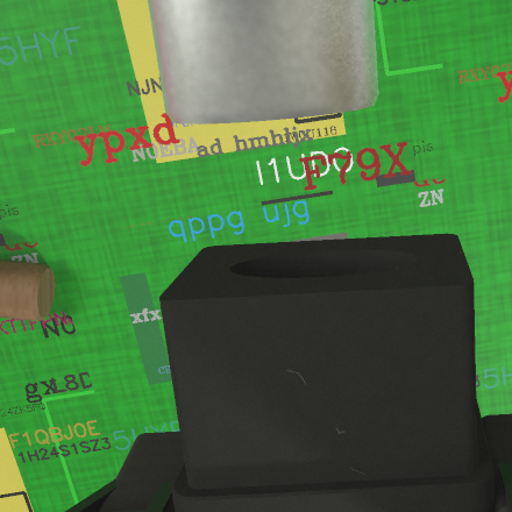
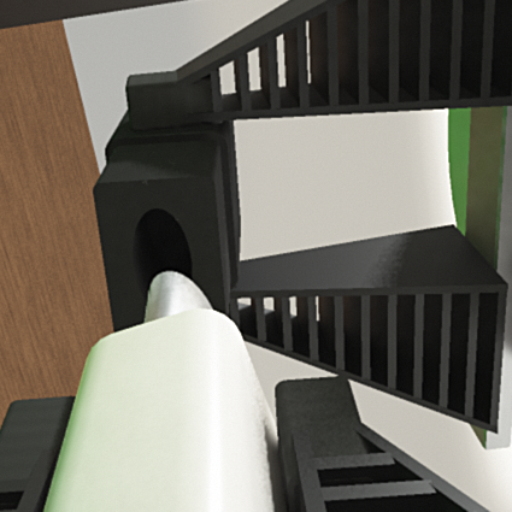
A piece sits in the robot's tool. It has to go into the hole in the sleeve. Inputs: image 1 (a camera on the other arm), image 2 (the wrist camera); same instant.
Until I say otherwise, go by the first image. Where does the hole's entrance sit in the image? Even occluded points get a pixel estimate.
(323, 263)
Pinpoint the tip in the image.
(276, 112)
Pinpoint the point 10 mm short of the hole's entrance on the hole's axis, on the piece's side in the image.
(315, 158)
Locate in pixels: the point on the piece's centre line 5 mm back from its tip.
(269, 50)
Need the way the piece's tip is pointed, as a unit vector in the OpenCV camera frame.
[0.05, 0.93, 0.35]
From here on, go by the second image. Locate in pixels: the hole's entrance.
(162, 263)
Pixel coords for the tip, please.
(186, 325)
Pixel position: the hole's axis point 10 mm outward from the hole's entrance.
(154, 294)
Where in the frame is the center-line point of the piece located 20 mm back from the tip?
(182, 415)
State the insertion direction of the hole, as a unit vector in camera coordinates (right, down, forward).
[0.04, -0.38, 0.92]
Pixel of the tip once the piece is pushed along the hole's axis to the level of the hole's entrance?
(194, 276)
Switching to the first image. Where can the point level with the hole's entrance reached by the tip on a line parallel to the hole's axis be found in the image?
(292, 279)
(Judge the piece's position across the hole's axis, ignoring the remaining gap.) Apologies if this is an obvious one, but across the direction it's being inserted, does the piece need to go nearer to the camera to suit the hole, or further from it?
further
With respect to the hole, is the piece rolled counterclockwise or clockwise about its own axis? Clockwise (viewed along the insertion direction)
Counterclockwise
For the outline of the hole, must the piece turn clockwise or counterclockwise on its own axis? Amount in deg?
15° clockwise
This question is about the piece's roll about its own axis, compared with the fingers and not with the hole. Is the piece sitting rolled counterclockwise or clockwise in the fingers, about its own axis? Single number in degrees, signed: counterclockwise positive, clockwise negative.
+15
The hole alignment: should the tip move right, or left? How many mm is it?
3.0 mm right
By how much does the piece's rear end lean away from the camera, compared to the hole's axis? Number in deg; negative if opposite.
-3
